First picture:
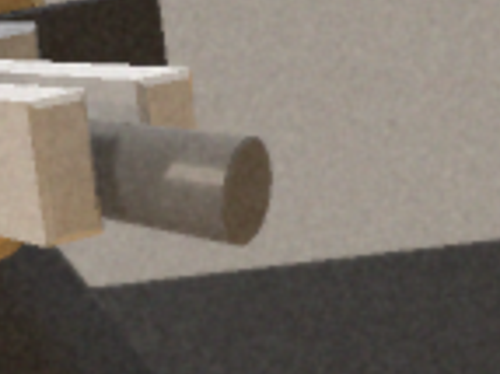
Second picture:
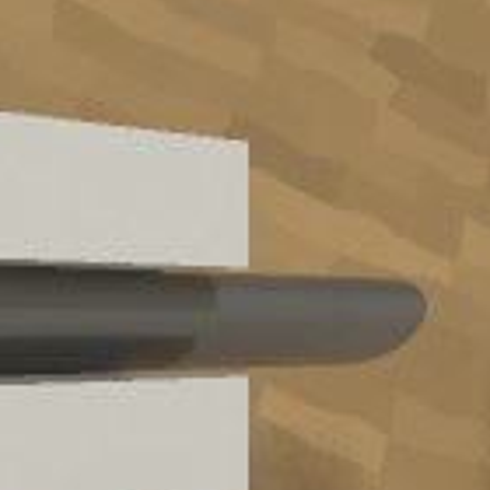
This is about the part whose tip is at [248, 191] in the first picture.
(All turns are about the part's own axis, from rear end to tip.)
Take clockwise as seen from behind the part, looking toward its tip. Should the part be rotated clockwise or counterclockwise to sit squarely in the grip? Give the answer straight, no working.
clockwise
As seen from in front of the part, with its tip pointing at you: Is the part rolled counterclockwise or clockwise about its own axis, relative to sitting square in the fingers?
clockwise
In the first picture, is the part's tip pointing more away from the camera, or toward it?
toward
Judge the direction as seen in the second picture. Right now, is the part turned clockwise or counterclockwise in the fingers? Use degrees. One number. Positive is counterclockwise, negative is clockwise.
16
